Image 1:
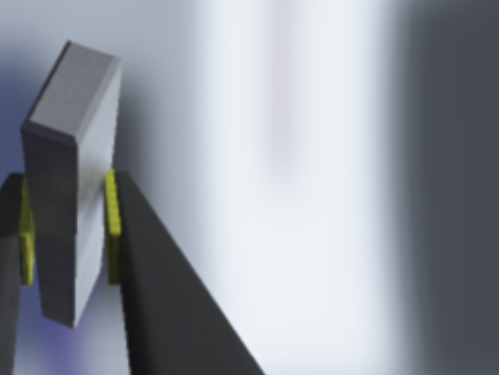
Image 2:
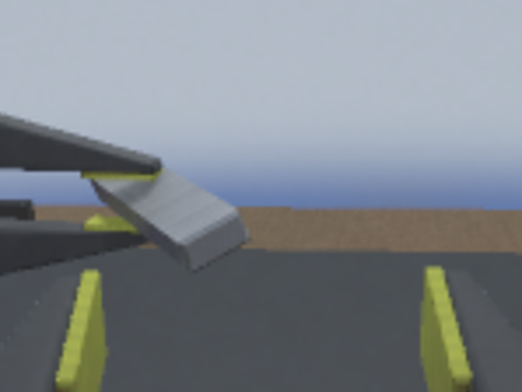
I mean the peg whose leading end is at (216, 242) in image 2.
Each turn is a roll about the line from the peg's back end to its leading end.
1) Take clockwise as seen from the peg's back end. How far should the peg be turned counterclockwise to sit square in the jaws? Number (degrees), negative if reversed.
24
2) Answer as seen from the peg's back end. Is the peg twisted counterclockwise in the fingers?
no
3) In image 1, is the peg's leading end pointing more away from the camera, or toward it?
away
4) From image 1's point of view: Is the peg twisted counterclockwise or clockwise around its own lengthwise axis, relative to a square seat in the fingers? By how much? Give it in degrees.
24 deg clockwise
